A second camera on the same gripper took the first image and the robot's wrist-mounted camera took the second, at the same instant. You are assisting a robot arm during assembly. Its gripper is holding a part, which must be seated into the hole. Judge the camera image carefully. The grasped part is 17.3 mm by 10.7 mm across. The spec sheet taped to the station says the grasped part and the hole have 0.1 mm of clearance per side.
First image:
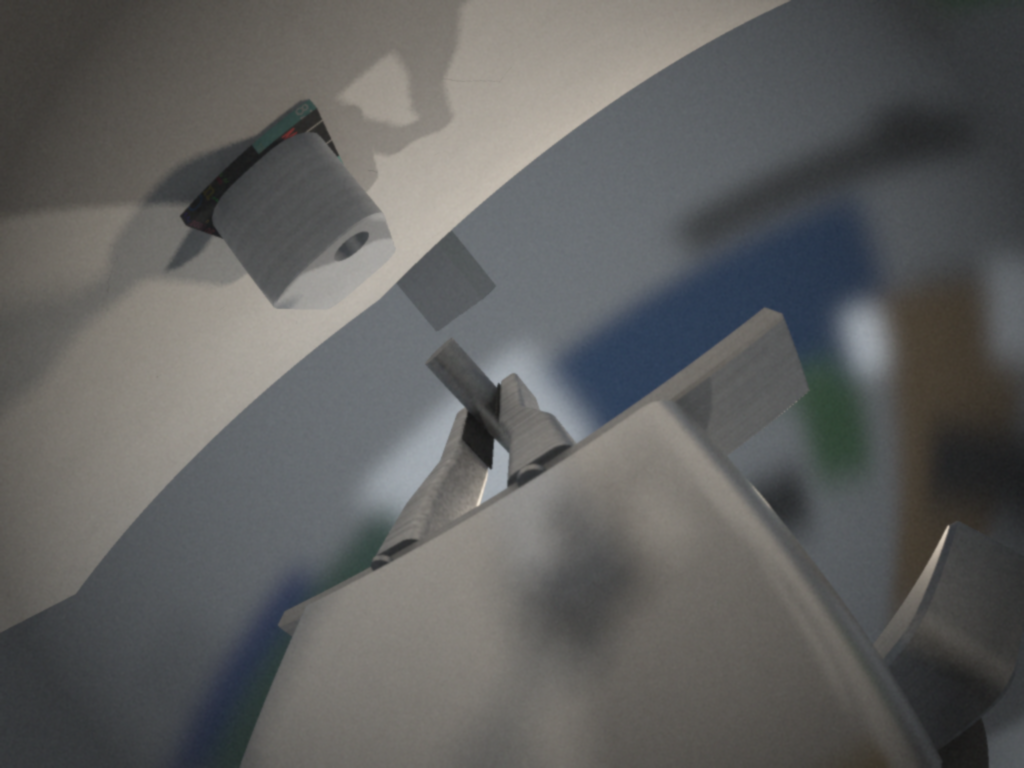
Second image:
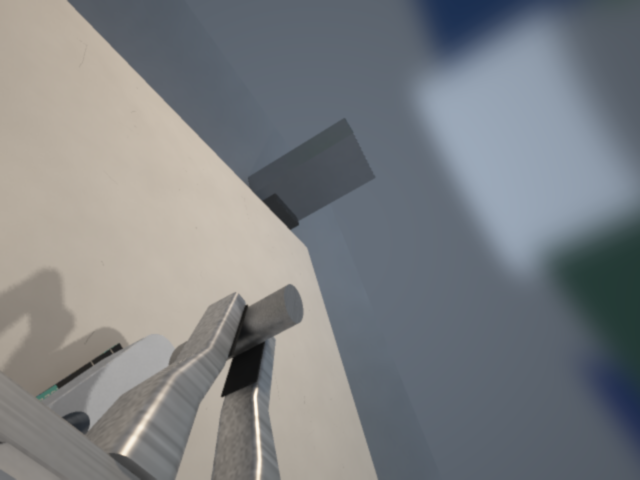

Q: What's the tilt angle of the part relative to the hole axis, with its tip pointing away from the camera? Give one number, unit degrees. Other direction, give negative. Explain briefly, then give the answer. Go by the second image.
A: If it were straight, the part would be seen about 51° from end-on
It's seen about 48° from end-on
Its tail end leans 51 - 48 = 3° towards the camera, so its tip points away from the camera
Answer: 3

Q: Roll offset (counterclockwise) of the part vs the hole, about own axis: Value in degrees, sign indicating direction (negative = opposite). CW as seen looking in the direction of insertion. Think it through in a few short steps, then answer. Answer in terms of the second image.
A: Across its tip, its midline runs from [172, 353] to [192, 372]
Matched to the hole, that would run from [174, 350] to [190, 375]
So it's rolled about 16° counterclockwise
Answer: 16

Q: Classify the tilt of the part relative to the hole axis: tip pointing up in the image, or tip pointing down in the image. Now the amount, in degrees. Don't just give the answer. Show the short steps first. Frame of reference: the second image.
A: Tip at [182, 362]
30 mm back along its center line: [249, 326]
If it were straight, that would be at [252, 328]
The difference has a component of 2.4 px up in the image
At about 3.02 px/mm, that's 2.4 / 3.02 = 0.8 mm
Its tail end leans asin(0.8 / 30) = 2° that way, so its tip points down in the image
Answer: 2° down

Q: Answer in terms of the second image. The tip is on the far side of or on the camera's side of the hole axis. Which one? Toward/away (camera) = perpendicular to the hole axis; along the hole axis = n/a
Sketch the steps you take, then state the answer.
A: The second image: tip at [182, 362], hole at [66, 433]
The first image: tip at [438, 350], hole at [351, 246]
Let g be the gap along the axis, d the offset away from the second image's camera, and s the offset downward in the second image
s ≈ -4.2 mm
In the second image it looks 35.1 mm out along the axis: 0.58 g + 0.81 d + 0.02 s = 35.1
In the first image it looks 39.9 mm out along the axis: 0.97 g + 0.22 d - 0.05 s = 39.9
Solving: g = 37.1 mm, d = 16.9 mm
Answer: far side

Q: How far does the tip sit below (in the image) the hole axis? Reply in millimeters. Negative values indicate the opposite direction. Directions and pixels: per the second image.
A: -4.2

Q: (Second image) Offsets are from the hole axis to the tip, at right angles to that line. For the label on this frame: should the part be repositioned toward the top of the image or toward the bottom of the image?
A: Bottom

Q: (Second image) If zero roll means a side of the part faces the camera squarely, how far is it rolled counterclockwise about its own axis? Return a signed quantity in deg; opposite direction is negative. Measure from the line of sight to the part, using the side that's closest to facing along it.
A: 28
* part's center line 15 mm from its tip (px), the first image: [471, 386]
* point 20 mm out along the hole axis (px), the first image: [400, 306]
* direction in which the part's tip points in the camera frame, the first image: [-0.64, -0.72, -0.25]
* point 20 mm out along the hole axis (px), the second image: [111, 412]
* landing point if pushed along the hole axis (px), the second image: [106, 400]
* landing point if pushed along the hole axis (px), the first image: [360, 256]

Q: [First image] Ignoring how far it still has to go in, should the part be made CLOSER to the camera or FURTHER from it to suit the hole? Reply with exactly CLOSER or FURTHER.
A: CLOSER
